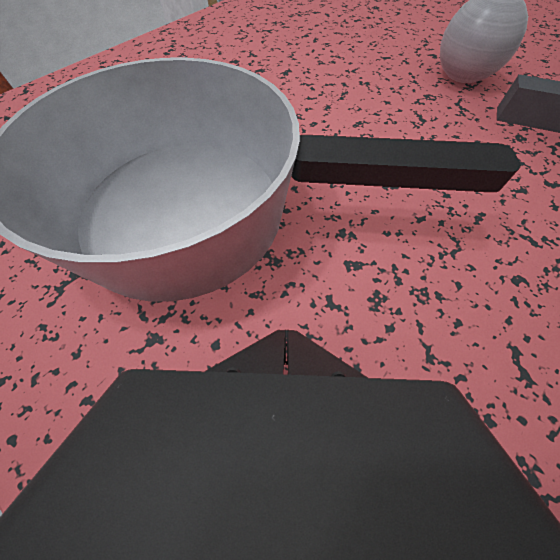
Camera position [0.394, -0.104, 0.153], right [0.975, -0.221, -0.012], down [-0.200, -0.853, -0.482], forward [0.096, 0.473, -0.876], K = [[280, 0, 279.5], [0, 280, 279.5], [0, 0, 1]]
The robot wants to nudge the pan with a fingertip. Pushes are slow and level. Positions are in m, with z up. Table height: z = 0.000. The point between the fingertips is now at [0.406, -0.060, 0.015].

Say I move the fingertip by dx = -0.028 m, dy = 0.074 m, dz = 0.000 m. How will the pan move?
It slides along with almost no turn.
